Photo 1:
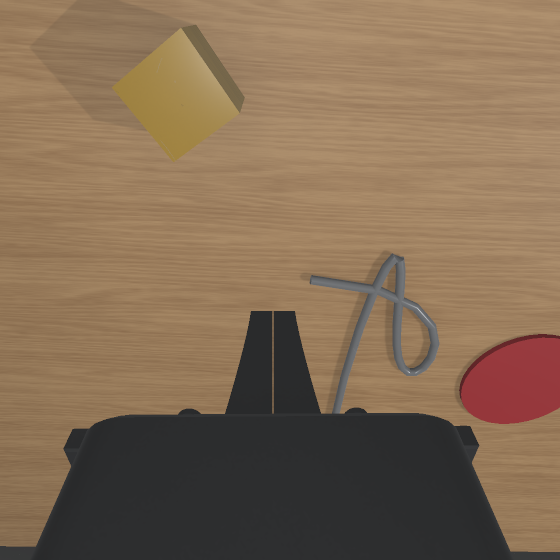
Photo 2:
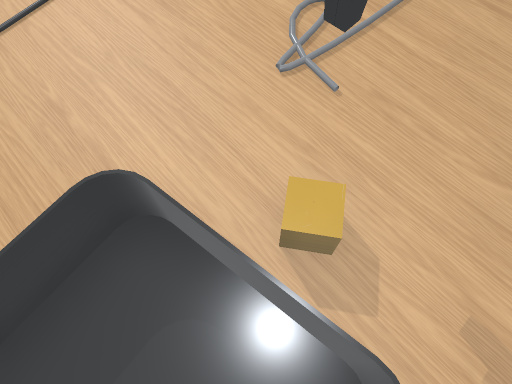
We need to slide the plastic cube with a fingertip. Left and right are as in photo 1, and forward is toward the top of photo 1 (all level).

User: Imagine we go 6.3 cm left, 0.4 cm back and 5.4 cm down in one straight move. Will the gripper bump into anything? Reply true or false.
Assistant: false
